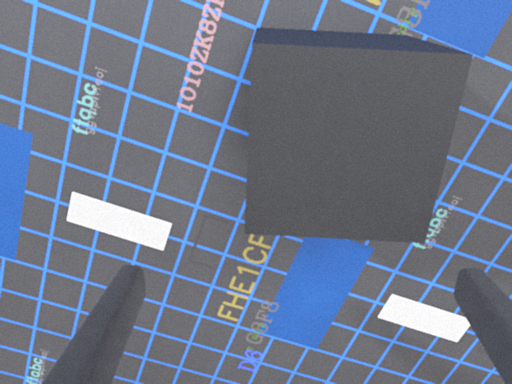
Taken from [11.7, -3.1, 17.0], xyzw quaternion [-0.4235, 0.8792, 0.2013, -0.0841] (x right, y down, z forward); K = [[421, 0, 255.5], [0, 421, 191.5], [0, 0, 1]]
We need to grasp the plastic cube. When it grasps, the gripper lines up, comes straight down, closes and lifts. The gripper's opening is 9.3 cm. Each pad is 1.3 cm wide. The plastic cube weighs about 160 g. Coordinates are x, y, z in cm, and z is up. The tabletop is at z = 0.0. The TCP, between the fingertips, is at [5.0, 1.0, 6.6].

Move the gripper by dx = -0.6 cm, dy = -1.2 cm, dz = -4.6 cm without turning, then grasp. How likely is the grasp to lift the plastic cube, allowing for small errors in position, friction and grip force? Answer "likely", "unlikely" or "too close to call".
too close to call

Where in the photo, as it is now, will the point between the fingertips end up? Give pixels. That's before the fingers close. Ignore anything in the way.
[324, 202]
